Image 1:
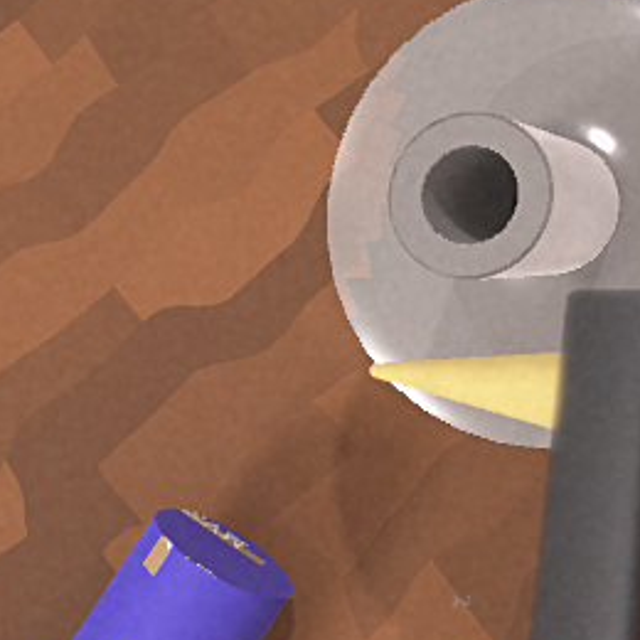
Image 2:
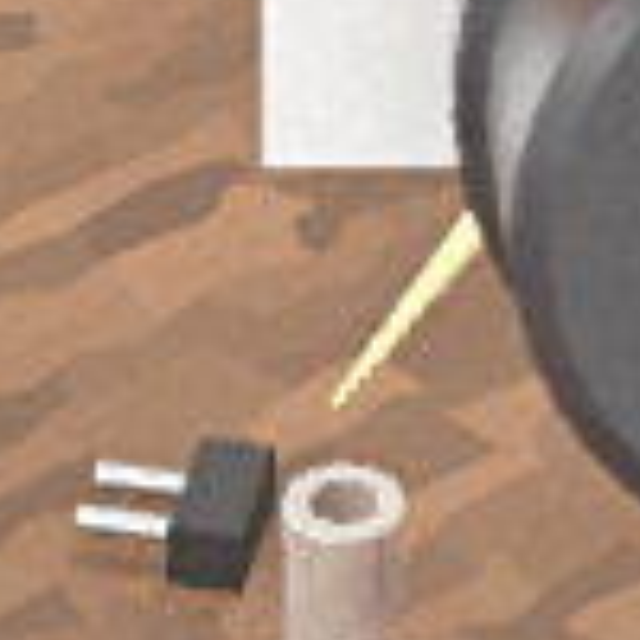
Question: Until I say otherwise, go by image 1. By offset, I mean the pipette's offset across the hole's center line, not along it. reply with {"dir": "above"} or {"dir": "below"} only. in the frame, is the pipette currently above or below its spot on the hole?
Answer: {"dir": "below"}
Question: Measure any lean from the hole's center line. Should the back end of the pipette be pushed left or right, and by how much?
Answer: Left, 33°
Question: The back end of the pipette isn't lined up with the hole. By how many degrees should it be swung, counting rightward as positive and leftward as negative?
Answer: -33°
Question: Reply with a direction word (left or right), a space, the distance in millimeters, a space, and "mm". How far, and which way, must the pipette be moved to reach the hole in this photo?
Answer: right 0.9 mm
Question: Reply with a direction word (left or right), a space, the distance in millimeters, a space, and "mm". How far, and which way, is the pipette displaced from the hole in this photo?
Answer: left 0.9 mm
